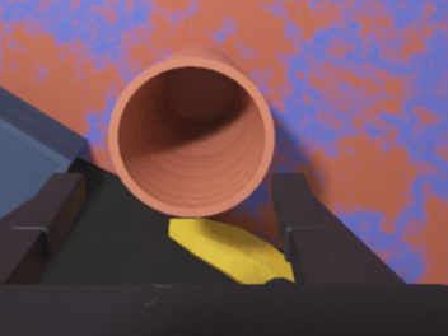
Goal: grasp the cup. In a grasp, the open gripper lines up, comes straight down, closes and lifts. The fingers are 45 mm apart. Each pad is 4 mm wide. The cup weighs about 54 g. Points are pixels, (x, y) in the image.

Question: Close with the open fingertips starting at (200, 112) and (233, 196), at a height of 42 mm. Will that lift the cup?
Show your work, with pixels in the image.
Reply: Way in: clear.
The fingers overlap it by 55 mm from their tips.
Width at the pads: 7 mm
Once gripped, the pads press on it head-on.
Weight: about 54 g
Center of mass: (196, 106), 28 mm horizontally from the middle of where it's gripped
The pads can hold that.
Answer: Yes
